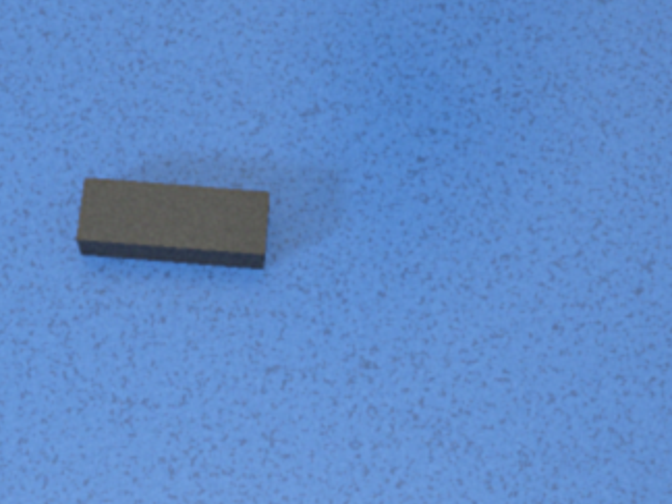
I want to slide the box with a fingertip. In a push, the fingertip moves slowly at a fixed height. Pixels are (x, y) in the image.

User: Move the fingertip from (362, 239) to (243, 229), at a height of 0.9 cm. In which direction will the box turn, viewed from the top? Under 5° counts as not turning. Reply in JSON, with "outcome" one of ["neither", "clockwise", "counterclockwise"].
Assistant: {"outcome": "neither"}
